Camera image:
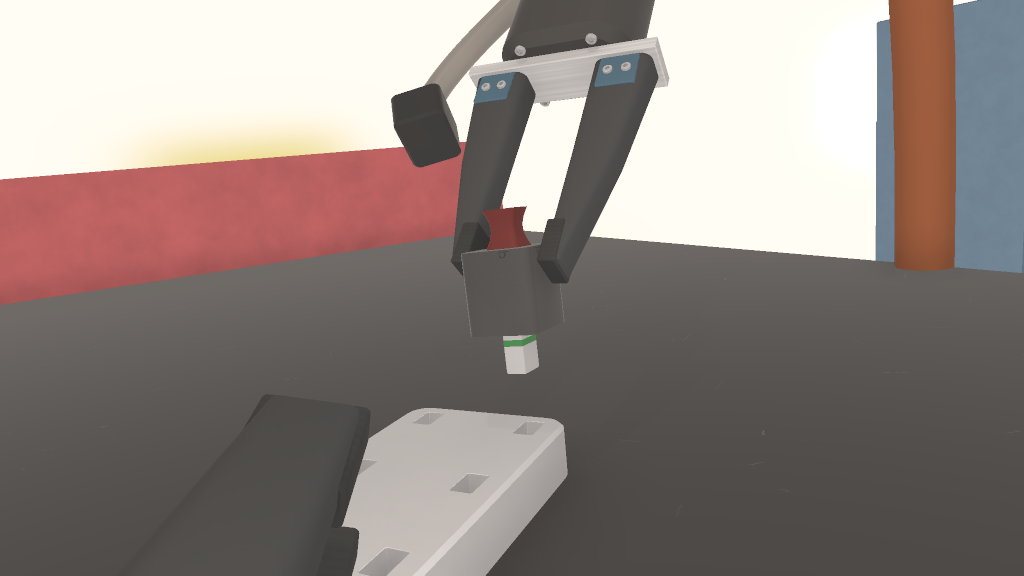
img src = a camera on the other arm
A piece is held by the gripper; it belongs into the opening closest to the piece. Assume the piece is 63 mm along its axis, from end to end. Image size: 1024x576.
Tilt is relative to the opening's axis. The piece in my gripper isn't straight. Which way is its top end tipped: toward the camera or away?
Away from the camera.
